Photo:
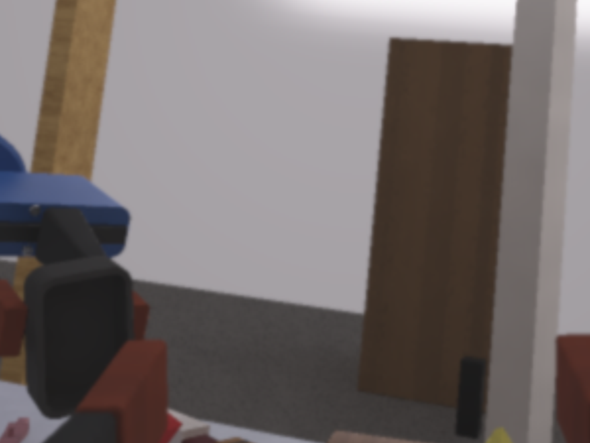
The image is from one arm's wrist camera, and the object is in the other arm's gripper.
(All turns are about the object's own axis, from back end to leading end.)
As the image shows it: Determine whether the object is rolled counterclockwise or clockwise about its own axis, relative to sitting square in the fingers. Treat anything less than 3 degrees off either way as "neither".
Counterclockwise
